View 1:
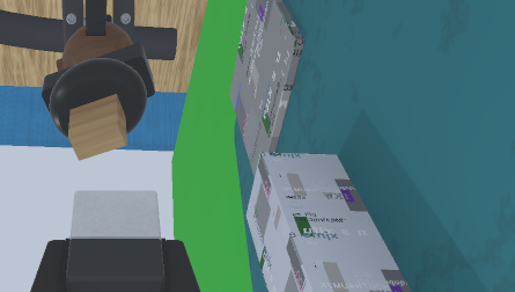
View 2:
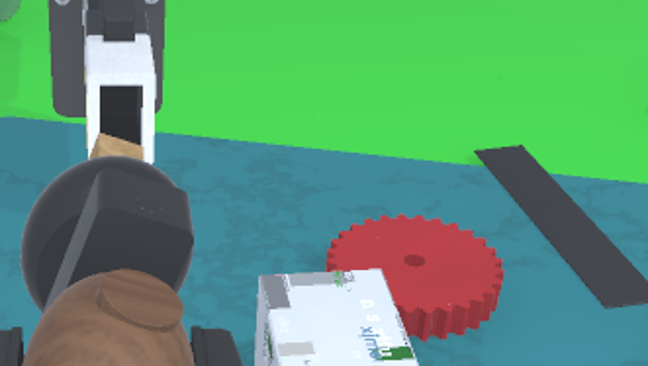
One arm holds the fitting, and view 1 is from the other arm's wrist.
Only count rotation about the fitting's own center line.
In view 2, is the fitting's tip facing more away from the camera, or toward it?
Away
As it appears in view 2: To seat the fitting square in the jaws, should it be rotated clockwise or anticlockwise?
Anticlockwise
